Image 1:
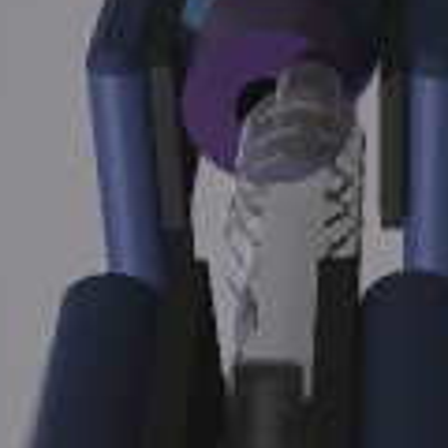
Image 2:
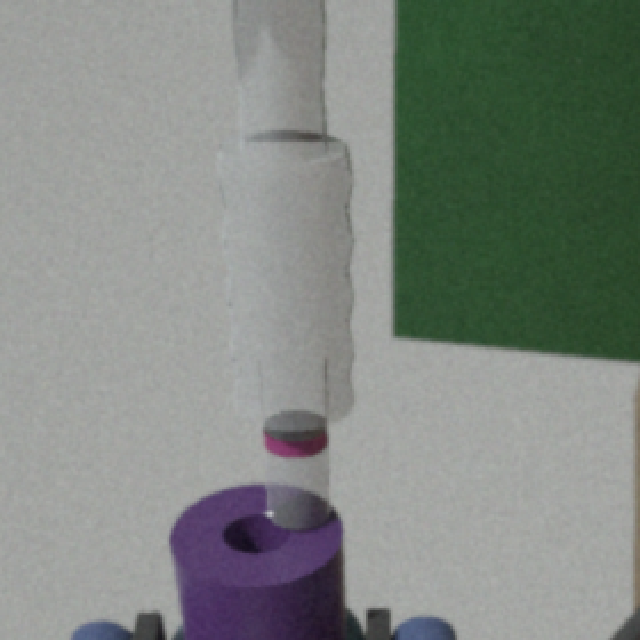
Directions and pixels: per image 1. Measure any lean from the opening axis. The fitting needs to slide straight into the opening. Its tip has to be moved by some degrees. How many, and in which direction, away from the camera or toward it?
3 degrees, toward the camera.

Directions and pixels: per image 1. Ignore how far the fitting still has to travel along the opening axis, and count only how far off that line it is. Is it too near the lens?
Yes

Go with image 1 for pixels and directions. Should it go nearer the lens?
No

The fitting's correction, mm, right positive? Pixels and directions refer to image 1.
-2.6 mm

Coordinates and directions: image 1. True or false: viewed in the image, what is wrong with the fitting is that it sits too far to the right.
True
